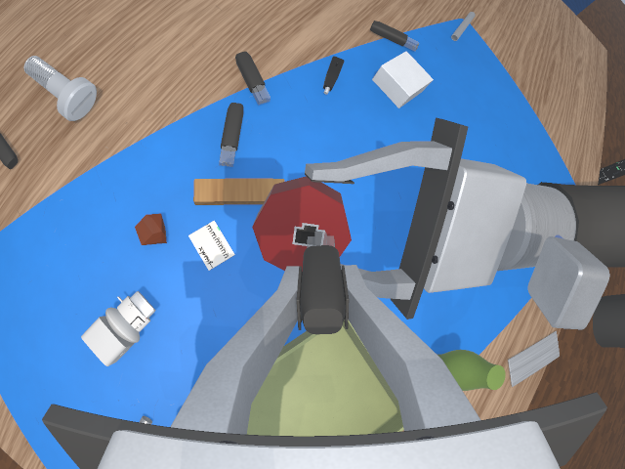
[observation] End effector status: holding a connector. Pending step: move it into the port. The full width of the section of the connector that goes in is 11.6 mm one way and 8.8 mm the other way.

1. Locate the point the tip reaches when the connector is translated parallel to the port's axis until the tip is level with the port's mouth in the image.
[320, 234]
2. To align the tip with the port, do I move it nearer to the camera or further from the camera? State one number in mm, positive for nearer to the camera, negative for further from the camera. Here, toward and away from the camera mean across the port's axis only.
-1.3
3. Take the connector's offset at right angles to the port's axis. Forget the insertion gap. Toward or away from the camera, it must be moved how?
Away from the camera
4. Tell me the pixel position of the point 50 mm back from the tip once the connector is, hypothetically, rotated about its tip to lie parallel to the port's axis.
[322, 309]
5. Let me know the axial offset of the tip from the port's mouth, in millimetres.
8.6 mm
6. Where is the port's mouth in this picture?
[308, 237]
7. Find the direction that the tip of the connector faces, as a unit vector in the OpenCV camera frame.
[0.01, -0.41, 0.91]
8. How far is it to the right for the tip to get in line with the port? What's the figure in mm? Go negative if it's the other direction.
-5.6
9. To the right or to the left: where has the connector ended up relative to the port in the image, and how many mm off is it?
To the right, 5.6 mm
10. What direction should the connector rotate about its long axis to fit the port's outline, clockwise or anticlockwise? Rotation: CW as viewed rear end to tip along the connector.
Clockwise
